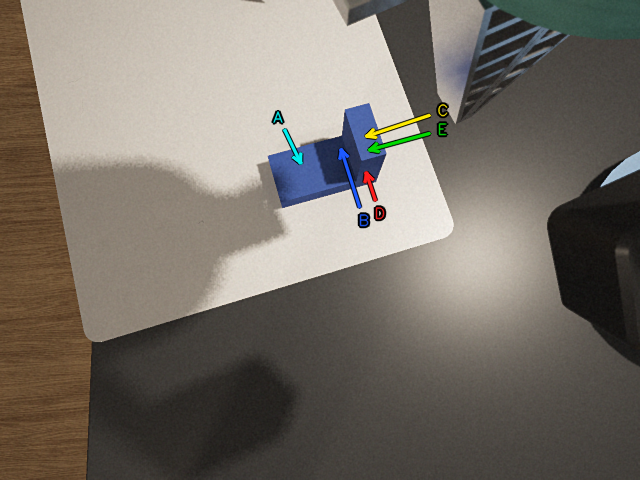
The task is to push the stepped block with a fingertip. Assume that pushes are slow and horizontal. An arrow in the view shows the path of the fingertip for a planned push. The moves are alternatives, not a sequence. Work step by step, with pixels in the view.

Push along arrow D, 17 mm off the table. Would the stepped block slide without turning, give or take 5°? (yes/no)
Center of mass: (336, 160)
Path: (375, 200) to (366, 173)
Looking along the push, its line passes 19 mm right of the center of mass.
Pushing on the right turns it counterclockwise.
Answer: no

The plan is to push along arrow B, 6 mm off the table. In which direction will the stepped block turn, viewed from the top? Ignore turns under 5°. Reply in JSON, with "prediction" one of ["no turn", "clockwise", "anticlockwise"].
Center of mass: (336, 160)
Path: (359, 206) to (341, 149)
Looking along the push, its line passes 8 mm right of the center of mass.
Pushing on the right turns it counterclockwise.
Answer: {"prediction": "anticlockwise"}
